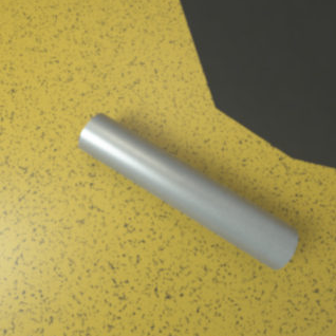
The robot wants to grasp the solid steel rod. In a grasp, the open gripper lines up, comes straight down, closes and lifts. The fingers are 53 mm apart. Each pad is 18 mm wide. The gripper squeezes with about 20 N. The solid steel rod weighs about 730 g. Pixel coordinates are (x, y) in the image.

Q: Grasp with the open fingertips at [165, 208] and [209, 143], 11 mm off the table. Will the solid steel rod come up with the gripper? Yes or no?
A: Yes
